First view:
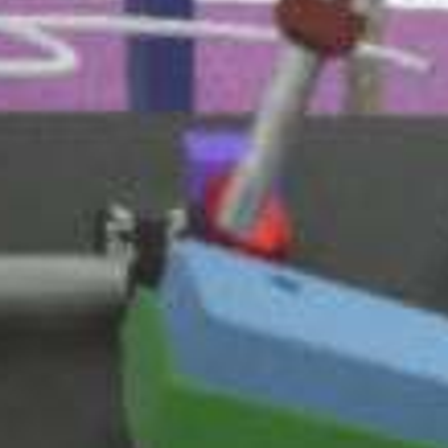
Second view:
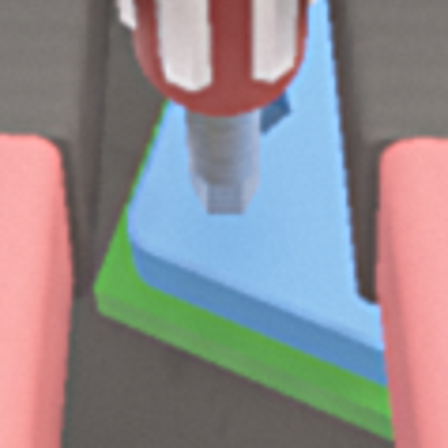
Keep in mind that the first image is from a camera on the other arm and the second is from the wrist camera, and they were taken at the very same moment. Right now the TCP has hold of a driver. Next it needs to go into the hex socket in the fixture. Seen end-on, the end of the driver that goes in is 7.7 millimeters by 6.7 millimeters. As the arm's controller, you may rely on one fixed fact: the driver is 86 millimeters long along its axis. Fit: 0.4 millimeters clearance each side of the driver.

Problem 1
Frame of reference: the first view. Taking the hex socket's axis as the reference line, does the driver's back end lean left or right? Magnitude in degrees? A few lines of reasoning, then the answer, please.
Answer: Leading end at (235,231)
30 mm back along its center line: (295,79)
If it were straight, that would be at (294,79)
The difference has a component of 1.0 px right
At about 5.76 px/mm, that's 1.0 / 5.76 = 0.2 mm
Its back end leans asin(0.2 / 30) = 0° that way
=> 0°
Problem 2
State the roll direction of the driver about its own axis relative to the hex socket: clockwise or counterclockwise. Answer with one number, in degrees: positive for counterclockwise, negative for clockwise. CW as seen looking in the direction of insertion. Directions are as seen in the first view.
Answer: 21
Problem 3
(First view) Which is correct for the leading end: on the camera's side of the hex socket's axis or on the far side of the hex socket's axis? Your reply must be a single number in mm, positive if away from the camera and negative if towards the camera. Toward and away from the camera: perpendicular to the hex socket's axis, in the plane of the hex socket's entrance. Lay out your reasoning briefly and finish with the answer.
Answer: The first view: leading end at (235,231), hex socket at (285,283)
The second view: leading end at (224,184), hex socket at (257,99)
Let g be the gap along the axis, d the offset away from the first view's camera, and s the offset to the right in the first view
s ≈ -12.2 mm
In the first view it looks 5.4 mm out along the axis: 0.96 g + 0.28 d + 0.01 s = 5.4
In the second view it looks -3.6 mm across the axis (right is positive): -0.79 d + 0.61 s = -3.6
Solving: g = 7.2 mm, d = -4.9 mm
=> -4.9
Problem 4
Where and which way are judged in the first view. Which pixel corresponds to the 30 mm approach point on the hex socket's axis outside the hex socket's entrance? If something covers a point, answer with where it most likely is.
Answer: (344,139)
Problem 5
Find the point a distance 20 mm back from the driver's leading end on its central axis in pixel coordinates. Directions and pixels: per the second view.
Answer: (222,112)
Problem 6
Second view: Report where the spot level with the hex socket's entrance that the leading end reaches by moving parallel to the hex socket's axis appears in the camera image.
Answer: (225,207)
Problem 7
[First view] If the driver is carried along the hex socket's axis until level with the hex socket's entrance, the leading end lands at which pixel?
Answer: (222,265)
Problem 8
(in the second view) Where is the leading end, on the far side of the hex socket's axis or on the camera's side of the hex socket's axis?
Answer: camera's side
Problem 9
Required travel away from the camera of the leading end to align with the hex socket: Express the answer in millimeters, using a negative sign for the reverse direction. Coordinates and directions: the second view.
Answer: 12.5
